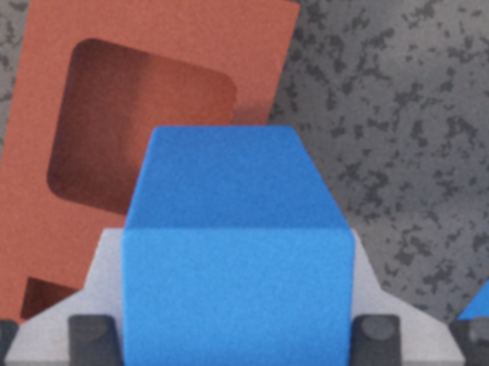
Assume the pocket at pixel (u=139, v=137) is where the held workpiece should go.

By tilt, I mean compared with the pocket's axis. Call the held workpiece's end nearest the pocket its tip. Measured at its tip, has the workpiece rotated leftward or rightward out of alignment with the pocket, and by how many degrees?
Leftward, 3.2°
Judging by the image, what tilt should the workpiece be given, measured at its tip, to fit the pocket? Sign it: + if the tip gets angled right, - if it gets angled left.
3.2°
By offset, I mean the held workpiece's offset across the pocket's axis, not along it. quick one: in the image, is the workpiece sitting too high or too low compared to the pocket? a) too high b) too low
b
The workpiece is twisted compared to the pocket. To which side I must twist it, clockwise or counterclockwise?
Clockwise
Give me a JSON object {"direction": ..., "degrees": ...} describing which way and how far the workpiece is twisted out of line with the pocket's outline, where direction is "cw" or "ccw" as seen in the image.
{"direction": "ccw", "degrees": 14.6}
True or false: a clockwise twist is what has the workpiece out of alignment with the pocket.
False
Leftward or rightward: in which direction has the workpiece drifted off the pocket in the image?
Rightward
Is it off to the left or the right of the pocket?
right
